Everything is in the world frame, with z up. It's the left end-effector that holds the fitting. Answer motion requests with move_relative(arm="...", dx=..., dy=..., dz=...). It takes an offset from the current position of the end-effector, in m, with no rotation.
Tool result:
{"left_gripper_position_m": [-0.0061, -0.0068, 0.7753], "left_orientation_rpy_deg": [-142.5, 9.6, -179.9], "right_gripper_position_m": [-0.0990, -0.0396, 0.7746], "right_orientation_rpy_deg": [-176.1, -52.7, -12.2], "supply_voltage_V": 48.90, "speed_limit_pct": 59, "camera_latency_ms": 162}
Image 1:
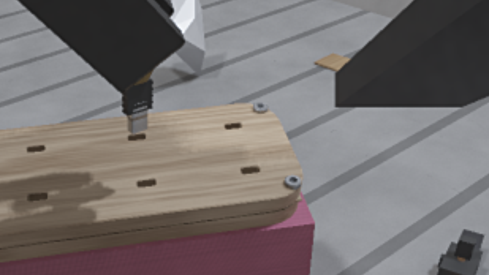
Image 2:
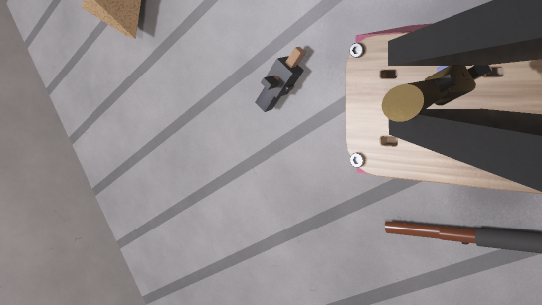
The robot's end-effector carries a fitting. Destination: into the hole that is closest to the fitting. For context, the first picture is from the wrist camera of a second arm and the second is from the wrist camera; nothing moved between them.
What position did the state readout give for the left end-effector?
[-0.0061, -0.0068, 0.7753]
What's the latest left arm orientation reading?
[-142.5, 9.6, -179.9]
